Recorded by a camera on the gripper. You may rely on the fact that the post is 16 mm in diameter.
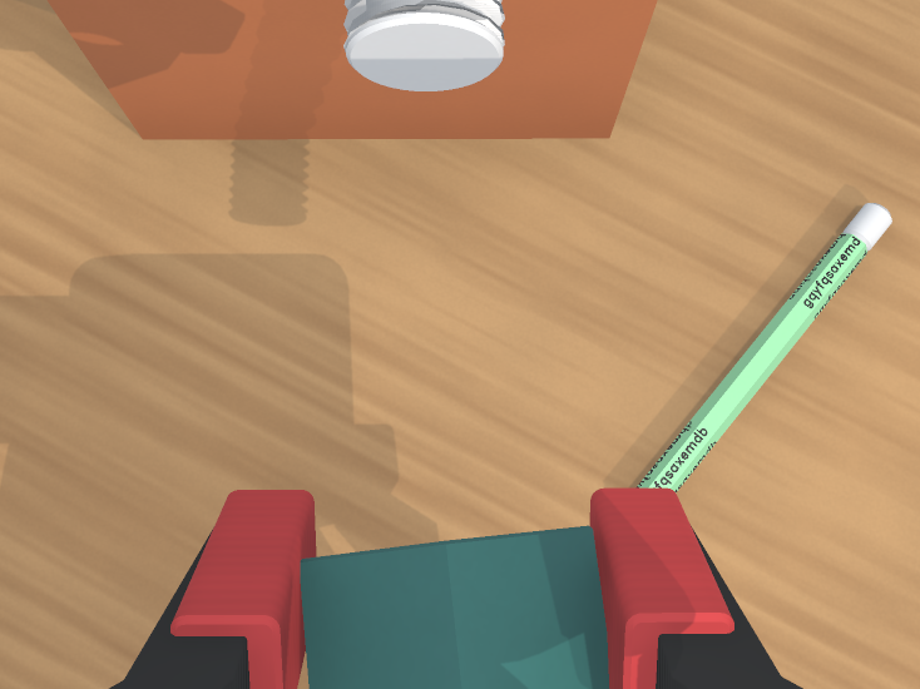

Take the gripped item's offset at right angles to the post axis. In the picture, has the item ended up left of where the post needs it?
No

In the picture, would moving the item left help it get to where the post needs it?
Yes

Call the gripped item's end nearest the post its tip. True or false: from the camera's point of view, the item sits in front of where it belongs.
False

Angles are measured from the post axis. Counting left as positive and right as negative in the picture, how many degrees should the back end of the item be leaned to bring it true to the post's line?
6°

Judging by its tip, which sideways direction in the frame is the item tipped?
Left
